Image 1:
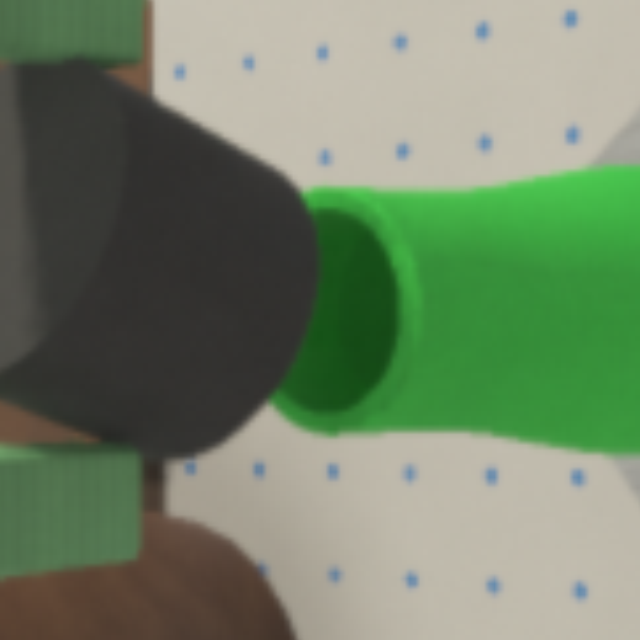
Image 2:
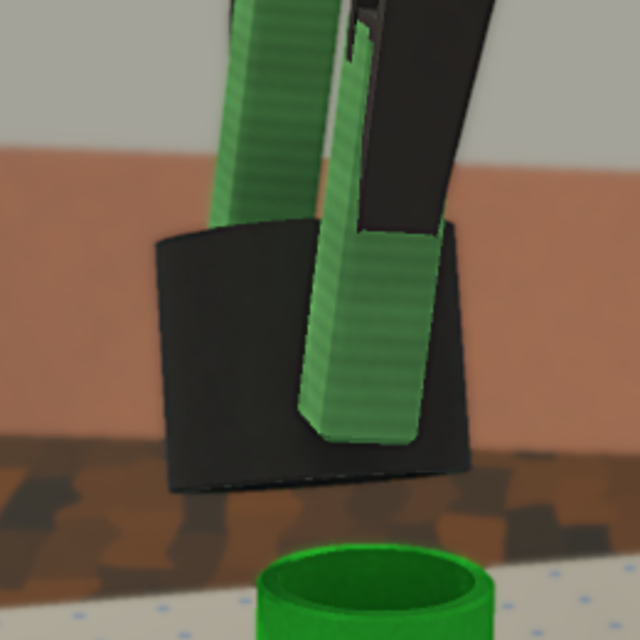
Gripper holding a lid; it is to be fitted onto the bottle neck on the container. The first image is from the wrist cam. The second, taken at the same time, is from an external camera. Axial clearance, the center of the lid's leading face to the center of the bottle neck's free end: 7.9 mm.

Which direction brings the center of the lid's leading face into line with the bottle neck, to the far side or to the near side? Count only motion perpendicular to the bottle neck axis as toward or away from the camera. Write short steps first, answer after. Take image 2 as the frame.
Image 2: leading end at [321, 483], bottle neck at [376, 578]
Image 1: leading end at [202, 310], bottle neck at [324, 311]
Let g be the gap along the axis, d the offset away from image 2's camera, and s the offset to the right in image 2
s ≈ -4.4 mm
In image 2 it looks 7.1 mm out along the axis: 0.95 g + 0.32 d = 7.1
In image 1 it looks -0.1 mm across the axis (down is positive): -0.96 d + 0.29 s = -0.1
Solving: g = 7.9 mm, d = -1.2 mm
Final answer: Far side
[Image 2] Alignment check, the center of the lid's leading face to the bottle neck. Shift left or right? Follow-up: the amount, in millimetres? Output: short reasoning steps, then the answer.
Leading end at [321, 483], bottle neck at [376, 578]
Gap along the axis ≈ 7.9 mm
Pushed straight on, it lands at [317, 583]
Its miss has a component of 58.9 px left
Scale that way ≈ 13.28 px/mm
Offset = 58.9 / 13.28 = 4.4 mm
Final answer: 4.4 mm right
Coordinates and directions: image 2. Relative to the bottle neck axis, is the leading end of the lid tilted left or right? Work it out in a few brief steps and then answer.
Leading end at [321, 483]
10 mm back along its center line: [312, 350]
If it were straight, that would be at [325, 354]
The difference has a component of 13.3 px left
At about 13.43 px/mm, that's 13.3 / 13.43 = 1.0 mm
Its back end leans asin(1.0 / 10) = 6° that way, so its leading end points right
Final answer: Right
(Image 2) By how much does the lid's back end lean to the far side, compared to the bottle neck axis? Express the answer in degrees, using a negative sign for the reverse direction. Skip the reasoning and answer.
19
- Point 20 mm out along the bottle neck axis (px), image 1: [116, 311]
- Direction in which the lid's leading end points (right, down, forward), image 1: [0.61, 0.28, 0.74]
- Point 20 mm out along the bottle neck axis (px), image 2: [386, 324]
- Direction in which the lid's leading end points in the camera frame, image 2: [0.08, 0.99, -0.13]
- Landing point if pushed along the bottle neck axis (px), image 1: [279, 310]
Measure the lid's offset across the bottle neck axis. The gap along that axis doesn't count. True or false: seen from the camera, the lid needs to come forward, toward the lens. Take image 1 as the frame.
True
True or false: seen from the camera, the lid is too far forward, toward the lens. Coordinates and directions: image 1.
False
